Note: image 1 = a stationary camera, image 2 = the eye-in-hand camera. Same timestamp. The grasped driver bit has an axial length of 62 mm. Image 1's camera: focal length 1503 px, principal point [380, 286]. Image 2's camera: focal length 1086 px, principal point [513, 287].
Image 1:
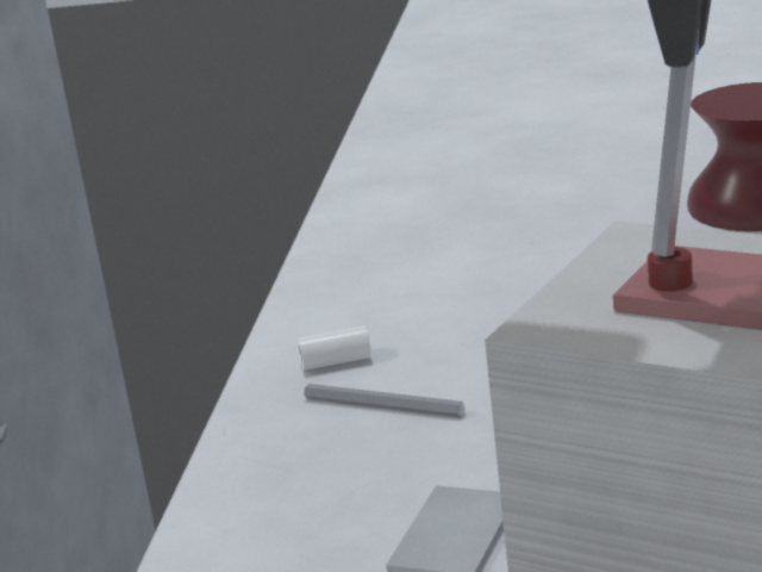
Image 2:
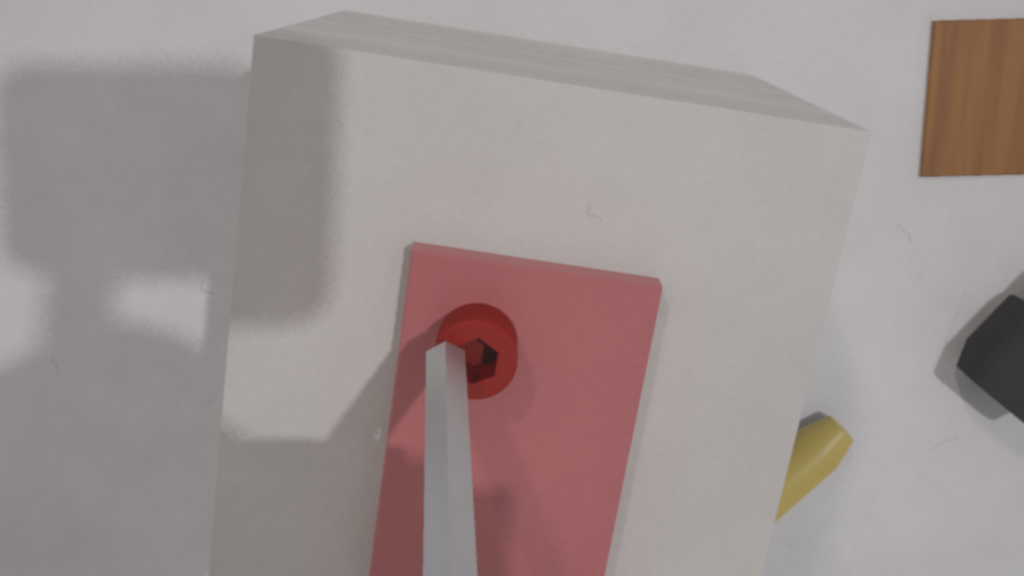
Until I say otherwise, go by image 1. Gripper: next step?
Tilt the grasped driver bit's rear end 8° left and 2° toward the camera, pivoting on its leading end. Twist it 9° clockwise, as seen from its rear end. Shift the grasped driver bit 1.8 mm right and 3.5 mm away from the camera. Then slide it straight in.
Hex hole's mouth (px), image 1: [669, 254]
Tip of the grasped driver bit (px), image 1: [662, 253]
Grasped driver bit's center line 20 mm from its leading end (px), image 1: [670, 180]
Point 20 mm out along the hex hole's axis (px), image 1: [666, 182]
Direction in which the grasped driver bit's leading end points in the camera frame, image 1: [-0.03, 0.92, 0.38]
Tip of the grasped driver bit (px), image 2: [445, 359]
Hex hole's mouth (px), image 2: [475, 361]
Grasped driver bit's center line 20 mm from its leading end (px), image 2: [447, 440]
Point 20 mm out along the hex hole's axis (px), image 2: [468, 420]
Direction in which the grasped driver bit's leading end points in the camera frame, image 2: [-0.07, -0.41, 0.91]
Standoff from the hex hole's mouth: 1.8 mm
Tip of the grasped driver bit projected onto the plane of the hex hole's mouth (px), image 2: [446, 354]
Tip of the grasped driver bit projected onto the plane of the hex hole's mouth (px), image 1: [662, 259]
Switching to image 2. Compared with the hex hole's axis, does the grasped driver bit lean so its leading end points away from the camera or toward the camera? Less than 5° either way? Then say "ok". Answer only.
Toward
